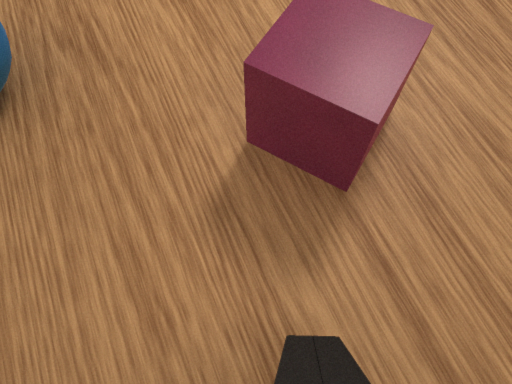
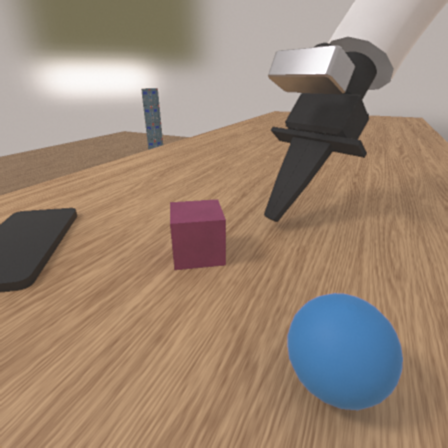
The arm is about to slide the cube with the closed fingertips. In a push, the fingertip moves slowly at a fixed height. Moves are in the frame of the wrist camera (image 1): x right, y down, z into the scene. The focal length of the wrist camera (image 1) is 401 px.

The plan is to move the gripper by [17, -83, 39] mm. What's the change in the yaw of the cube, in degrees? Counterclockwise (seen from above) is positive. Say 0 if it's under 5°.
37
